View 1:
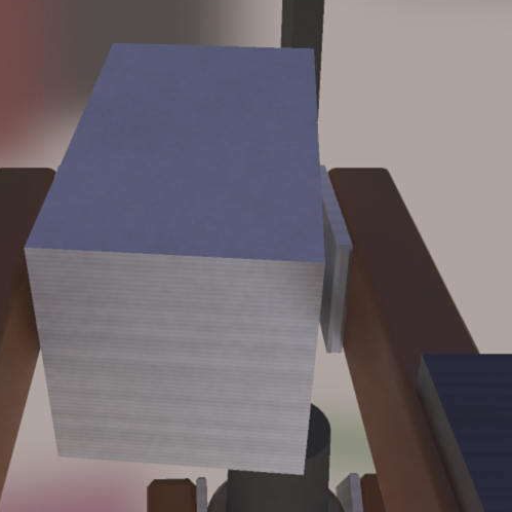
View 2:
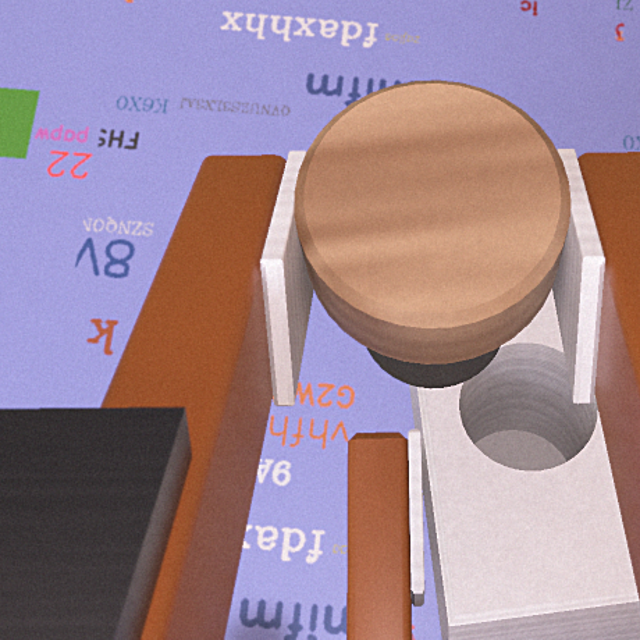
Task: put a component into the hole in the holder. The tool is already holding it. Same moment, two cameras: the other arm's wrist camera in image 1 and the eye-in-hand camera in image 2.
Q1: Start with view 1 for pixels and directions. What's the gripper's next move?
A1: Tilt the component's tail end 8° away from the camera, pivoting on its tip. Move the component 12 mm left and 1 mm toward the camera. Then slide it straight in.
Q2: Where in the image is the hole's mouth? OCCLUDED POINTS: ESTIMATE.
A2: (204, 323)
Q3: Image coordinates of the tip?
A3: (280, 426)
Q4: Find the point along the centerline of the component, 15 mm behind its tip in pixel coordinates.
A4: (277, 493)
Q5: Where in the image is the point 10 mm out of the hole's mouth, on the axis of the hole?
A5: (204, 371)
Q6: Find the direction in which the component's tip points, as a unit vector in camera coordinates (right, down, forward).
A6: [-0.02, -0.89, -0.46]
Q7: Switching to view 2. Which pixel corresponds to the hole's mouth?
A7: (528, 404)
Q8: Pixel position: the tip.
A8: (433, 318)
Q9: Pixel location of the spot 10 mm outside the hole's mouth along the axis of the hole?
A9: (533, 371)
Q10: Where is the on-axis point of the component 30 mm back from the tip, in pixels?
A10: (432, 198)
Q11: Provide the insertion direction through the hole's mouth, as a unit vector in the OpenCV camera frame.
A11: [0.00, 0.54, 0.84]
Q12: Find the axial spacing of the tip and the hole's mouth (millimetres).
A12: 24 mm
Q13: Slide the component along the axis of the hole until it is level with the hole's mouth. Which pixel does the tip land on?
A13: (433, 403)
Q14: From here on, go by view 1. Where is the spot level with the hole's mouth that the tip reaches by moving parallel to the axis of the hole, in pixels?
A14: (288, 320)
